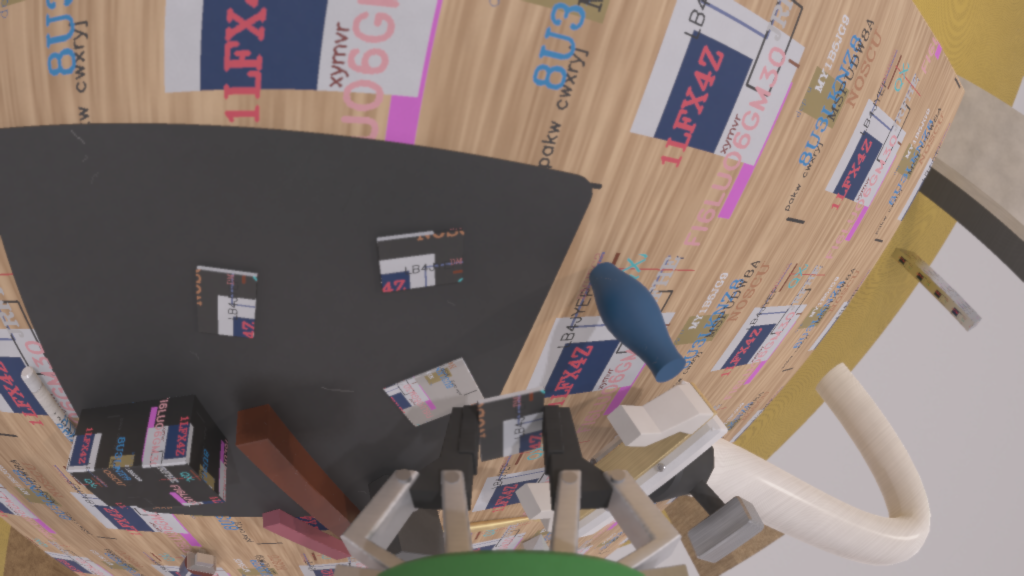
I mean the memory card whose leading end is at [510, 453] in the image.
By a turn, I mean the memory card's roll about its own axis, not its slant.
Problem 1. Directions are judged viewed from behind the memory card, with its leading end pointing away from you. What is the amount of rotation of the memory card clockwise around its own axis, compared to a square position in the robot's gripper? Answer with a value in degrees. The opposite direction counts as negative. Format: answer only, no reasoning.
-18.2
